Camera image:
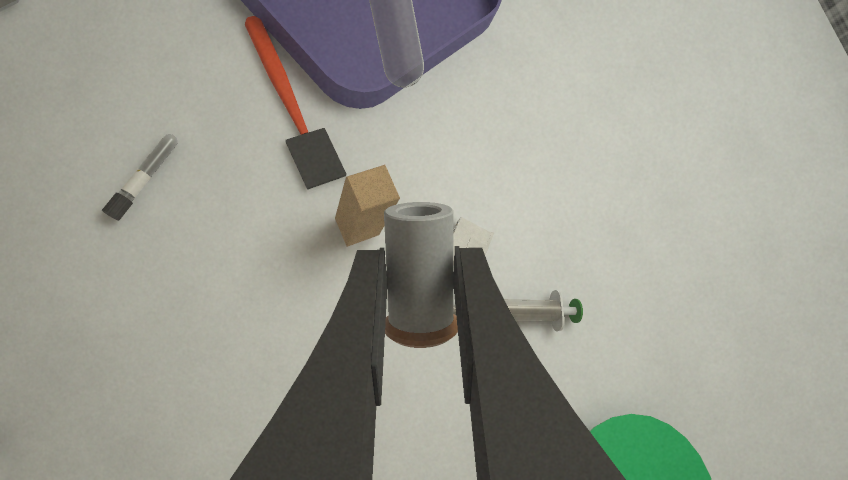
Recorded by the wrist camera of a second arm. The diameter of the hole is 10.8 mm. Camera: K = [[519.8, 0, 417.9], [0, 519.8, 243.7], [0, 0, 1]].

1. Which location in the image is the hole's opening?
(418, 209)

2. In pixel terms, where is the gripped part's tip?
(408, 86)

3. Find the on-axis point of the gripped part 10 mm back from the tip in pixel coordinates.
(398, 41)

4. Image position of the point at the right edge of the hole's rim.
(439, 209)

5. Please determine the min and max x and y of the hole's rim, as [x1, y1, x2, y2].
[397, 204, 439, 215]

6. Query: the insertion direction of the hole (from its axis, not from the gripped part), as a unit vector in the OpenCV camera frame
[0.02, 0.95, 0.32]

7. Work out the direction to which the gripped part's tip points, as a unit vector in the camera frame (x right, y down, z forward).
[0.20, 0.92, 0.33]

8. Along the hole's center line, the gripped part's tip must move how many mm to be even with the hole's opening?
30.2 mm

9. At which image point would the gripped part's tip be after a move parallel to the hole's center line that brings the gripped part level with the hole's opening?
(411, 212)

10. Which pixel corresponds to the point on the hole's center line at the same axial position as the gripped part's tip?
(416, 86)

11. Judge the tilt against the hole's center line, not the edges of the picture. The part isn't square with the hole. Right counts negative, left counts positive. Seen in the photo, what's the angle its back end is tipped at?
10°

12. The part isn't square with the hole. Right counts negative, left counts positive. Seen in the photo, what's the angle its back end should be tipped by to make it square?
-10°

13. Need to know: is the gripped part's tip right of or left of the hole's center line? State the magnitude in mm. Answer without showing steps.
1.8 mm left

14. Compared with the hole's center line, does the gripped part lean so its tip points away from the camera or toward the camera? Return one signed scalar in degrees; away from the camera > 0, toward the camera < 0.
+1

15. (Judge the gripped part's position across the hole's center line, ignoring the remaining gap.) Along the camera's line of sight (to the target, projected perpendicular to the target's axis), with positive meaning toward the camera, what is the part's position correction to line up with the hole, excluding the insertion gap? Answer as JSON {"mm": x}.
{"mm": -2.4}
